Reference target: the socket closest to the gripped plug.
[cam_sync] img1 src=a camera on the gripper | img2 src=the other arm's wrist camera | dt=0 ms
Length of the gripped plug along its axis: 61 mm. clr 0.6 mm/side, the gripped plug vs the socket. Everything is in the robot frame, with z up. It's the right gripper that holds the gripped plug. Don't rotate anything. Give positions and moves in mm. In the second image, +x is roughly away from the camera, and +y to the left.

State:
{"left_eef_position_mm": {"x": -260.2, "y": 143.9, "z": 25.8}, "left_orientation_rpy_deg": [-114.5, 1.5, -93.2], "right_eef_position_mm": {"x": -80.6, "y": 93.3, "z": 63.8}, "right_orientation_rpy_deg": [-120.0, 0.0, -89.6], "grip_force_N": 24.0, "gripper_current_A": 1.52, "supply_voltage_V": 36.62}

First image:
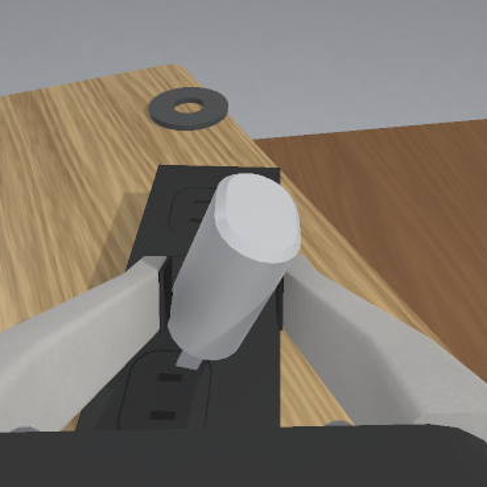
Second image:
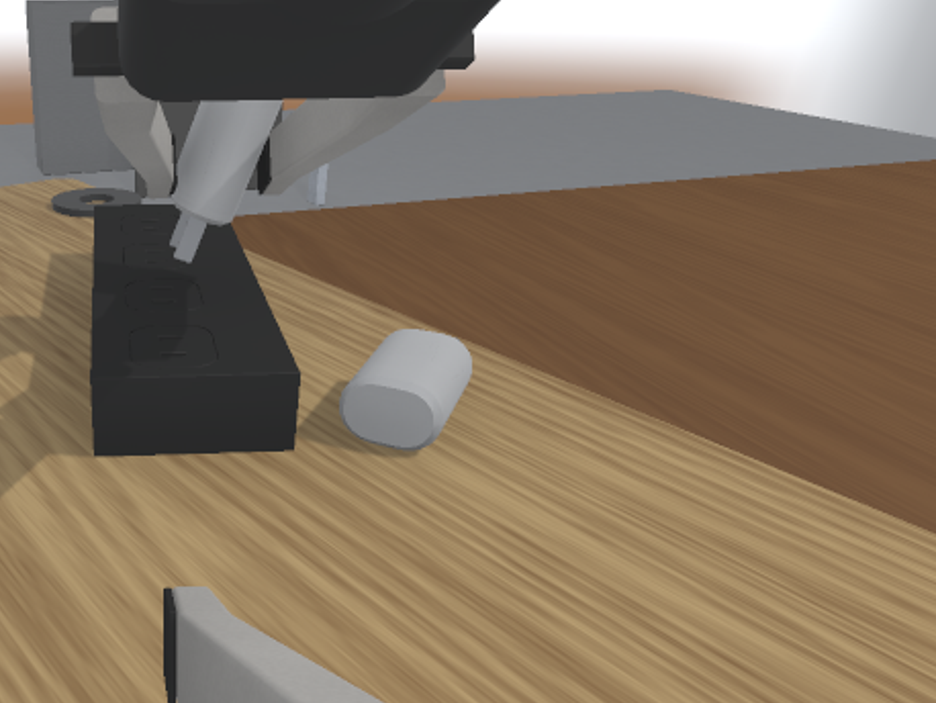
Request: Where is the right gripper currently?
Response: {"x": -80.6, "y": 93.3, "z": 63.8}
